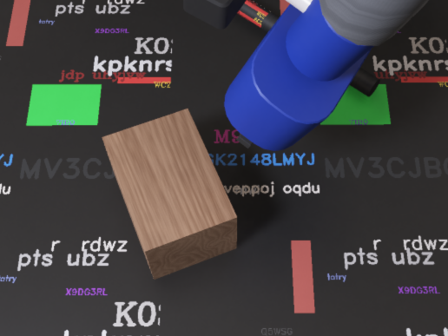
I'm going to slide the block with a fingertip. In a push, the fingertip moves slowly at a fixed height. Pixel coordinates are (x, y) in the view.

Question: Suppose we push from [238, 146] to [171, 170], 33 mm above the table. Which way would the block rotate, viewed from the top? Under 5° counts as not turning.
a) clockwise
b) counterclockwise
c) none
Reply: b
